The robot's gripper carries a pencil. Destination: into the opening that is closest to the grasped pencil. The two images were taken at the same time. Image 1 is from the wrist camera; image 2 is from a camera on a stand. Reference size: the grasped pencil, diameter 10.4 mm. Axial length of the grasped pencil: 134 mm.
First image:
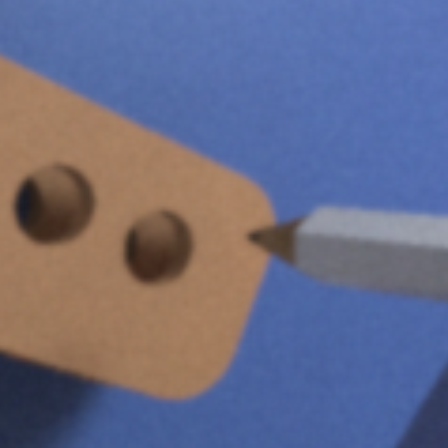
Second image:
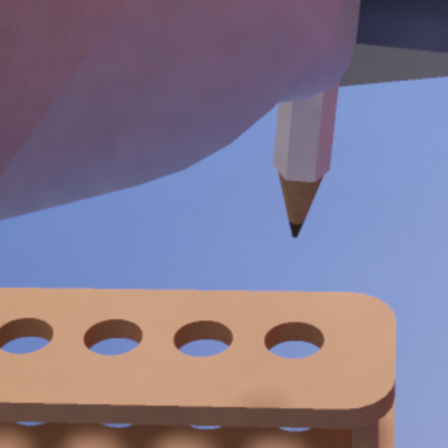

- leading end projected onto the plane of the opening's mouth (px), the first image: (168, 234)
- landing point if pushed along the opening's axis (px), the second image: (297, 332)
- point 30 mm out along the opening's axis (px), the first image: (269, 252)
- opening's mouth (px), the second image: (294, 339)

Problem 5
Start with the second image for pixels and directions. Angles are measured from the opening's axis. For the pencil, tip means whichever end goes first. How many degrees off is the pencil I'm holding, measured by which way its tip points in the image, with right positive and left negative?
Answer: -6°

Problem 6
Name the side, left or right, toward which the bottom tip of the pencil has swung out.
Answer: left
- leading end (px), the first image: (249, 236)
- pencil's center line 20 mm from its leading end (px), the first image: (344, 247)
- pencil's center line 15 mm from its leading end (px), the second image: (301, 170)
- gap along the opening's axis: 23 mm
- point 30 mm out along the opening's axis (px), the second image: (290, 211)
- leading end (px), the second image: (294, 236)
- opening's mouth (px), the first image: (159, 247)

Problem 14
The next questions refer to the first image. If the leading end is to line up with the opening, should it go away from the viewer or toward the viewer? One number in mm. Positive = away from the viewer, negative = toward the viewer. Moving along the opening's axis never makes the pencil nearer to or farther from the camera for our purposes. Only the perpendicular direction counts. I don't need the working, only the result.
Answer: -1

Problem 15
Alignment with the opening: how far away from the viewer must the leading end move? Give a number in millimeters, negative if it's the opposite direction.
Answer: -1
